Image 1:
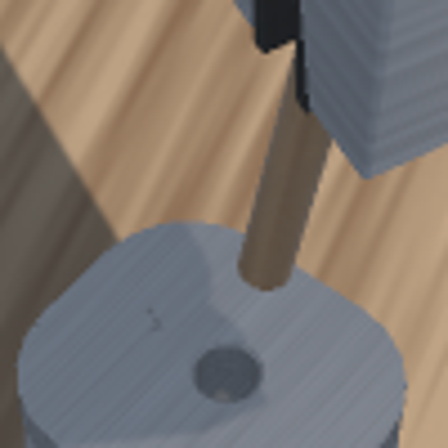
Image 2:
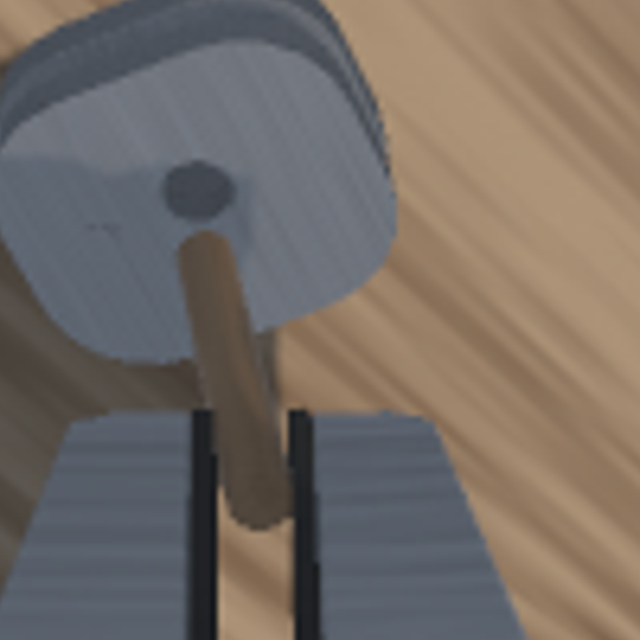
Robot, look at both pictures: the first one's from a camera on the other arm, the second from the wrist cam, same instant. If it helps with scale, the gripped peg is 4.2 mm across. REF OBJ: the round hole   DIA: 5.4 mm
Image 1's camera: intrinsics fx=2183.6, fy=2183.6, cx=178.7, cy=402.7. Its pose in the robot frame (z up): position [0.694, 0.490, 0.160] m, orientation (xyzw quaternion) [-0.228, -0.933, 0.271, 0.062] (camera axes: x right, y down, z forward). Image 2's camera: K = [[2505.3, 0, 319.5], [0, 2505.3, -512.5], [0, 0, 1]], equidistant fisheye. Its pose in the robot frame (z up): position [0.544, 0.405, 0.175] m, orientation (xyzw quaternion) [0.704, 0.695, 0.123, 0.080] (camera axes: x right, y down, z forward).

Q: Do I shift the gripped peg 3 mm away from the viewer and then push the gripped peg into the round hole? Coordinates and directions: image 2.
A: No. Swing the gripped peg's rear end 5° to the left and 6° away from the viewer, pivoting on its tip. Then make that move, and slide it straight in.
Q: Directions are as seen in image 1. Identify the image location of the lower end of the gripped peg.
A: (264, 267)
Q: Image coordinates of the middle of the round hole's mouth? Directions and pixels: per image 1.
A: (227, 371)
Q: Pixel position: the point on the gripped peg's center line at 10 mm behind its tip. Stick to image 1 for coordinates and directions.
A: (287, 189)
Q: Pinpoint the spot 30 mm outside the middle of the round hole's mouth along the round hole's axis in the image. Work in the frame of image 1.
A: (231, 134)
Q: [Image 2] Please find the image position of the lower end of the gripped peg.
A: (205, 257)
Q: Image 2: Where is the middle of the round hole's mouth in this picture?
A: (197, 194)
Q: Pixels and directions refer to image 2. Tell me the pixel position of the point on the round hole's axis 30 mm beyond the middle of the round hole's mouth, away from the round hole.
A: (206, 435)
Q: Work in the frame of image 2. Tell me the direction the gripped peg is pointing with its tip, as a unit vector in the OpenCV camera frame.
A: [-0.14, -0.17, 0.97]
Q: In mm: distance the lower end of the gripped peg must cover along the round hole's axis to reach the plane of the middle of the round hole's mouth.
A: 13 mm
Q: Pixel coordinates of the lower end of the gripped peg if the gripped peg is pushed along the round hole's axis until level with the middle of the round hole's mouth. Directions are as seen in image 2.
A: (201, 163)
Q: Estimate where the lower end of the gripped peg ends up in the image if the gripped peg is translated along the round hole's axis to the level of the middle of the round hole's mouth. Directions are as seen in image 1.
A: (260, 360)
